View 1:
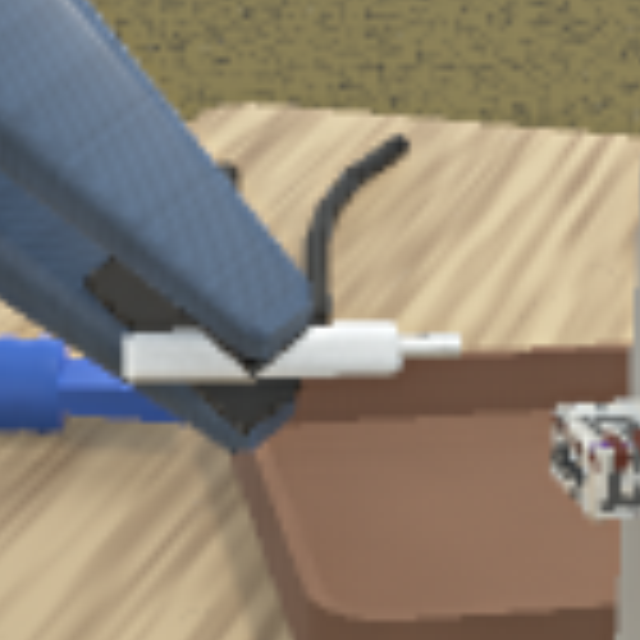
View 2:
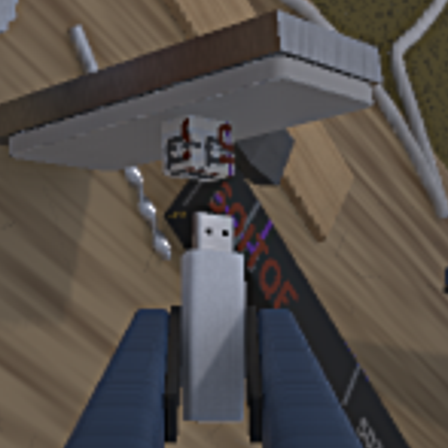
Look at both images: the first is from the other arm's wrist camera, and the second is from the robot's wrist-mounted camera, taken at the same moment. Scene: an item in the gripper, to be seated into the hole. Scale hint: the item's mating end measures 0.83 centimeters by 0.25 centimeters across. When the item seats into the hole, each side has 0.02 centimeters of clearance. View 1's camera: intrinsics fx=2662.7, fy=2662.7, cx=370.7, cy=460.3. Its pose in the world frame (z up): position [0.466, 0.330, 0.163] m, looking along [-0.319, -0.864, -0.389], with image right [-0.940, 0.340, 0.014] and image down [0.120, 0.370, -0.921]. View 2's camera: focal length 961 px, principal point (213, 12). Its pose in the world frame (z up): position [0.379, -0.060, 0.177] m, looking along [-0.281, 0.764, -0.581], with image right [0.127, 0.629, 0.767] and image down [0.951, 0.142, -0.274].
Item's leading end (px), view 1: (455, 345)
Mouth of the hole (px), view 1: (571, 463)
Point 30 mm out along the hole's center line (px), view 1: (298, 488)
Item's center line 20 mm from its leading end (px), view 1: (270, 352)
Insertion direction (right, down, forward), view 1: [0.97, -0.09, 0.24]
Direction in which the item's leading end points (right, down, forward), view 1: [0.99, -0.04, 0.14]
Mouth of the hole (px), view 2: (200, 175)
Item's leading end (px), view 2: (213, 215)
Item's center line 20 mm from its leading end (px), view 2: (213, 327)
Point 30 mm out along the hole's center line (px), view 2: (210, 330)
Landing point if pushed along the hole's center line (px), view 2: (209, 160)
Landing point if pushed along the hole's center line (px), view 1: (546, 338)

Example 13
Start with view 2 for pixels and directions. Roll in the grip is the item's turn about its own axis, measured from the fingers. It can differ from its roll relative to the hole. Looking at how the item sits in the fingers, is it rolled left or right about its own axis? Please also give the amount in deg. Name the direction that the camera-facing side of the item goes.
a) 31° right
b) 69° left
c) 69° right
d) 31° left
a

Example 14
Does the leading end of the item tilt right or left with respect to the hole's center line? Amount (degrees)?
4° right

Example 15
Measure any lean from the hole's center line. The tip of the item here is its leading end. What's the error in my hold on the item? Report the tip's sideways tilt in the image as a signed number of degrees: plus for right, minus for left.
4°

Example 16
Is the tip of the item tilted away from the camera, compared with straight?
Yes

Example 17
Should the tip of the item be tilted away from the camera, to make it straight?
No

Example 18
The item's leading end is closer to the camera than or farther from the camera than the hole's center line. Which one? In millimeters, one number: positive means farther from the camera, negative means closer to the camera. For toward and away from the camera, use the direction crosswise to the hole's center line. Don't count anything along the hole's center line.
-14.4

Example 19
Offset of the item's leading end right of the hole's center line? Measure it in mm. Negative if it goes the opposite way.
+2.0

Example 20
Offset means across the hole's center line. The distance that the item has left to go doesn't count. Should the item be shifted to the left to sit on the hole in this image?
Yes

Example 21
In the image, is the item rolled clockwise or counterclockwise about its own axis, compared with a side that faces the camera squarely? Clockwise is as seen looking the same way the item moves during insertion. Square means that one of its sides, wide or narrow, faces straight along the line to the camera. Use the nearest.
Clockwise

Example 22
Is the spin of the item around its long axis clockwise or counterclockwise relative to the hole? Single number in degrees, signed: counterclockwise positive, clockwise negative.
+19

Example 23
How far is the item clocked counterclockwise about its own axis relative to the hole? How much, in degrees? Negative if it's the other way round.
+19

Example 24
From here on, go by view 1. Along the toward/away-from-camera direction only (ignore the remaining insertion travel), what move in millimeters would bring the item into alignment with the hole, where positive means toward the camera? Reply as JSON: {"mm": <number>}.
{"mm": 4.9}

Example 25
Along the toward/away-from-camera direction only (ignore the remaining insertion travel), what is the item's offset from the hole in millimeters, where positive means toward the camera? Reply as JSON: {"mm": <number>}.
{"mm": -4.9}
